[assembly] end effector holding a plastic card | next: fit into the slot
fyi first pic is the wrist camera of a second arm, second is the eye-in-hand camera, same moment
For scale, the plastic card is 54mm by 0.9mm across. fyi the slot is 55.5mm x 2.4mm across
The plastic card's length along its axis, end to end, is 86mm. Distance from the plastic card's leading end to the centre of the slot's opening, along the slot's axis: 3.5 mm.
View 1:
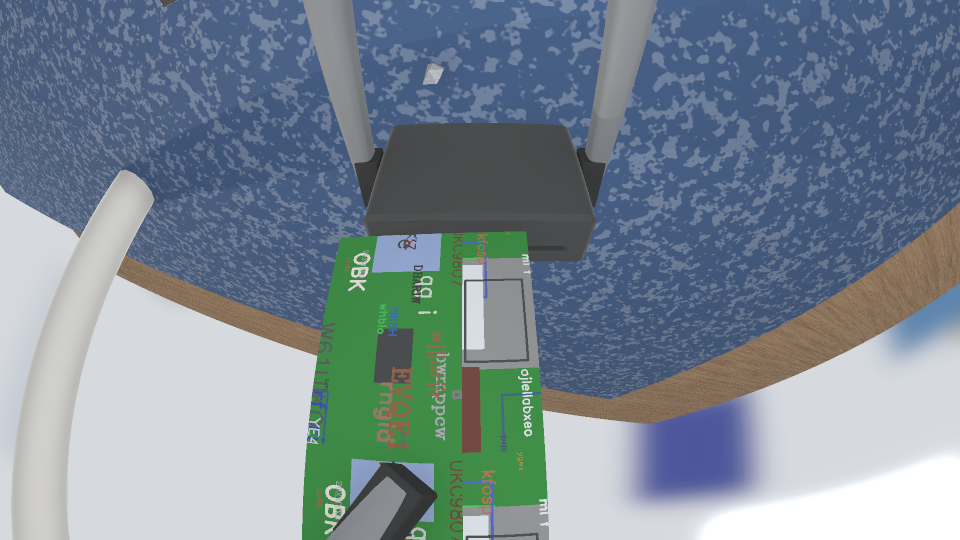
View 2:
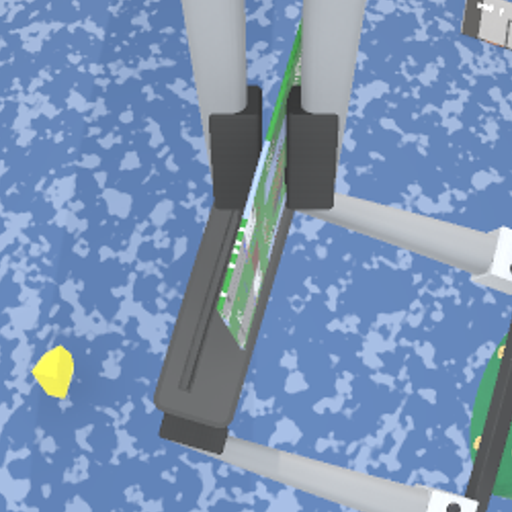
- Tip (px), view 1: (430, 234)
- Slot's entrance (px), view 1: (478, 249)
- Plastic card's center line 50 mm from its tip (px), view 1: (420, 415)
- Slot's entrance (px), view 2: (214, 289)
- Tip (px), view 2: (269, 252)
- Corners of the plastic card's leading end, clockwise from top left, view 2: (292, 163), (295, 164), (245, 344), (242, 343)
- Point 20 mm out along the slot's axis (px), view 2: (213, 277)
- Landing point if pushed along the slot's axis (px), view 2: (268, 254)
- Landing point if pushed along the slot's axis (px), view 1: (431, 225)

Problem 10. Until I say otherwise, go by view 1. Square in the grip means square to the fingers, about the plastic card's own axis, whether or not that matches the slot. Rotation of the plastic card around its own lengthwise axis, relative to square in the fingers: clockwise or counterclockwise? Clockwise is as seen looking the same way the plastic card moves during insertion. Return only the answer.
Clockwise

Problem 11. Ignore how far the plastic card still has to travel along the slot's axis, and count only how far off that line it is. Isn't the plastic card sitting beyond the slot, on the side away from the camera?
No

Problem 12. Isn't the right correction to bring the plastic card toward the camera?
No

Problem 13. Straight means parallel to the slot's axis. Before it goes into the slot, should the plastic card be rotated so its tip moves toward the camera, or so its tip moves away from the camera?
It should be rotated so its tip moves away from the camera.

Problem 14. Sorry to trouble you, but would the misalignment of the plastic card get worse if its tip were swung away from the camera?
No

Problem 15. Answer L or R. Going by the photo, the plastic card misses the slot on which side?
L

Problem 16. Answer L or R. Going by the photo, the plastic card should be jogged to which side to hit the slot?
R

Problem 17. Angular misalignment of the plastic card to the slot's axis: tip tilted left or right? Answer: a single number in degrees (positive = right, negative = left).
-1

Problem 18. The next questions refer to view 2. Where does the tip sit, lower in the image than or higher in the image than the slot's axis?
Higher

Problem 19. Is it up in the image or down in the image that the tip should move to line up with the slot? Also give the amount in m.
Down, 0.0098 m
